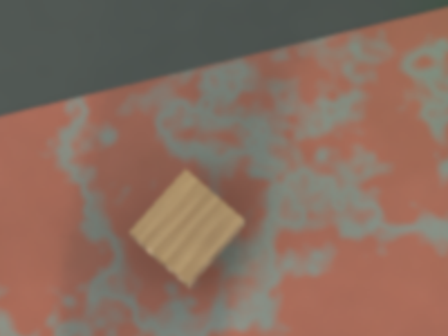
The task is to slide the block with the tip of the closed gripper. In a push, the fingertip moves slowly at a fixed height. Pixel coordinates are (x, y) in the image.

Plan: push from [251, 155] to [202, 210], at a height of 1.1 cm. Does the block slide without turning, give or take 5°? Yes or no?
Yes
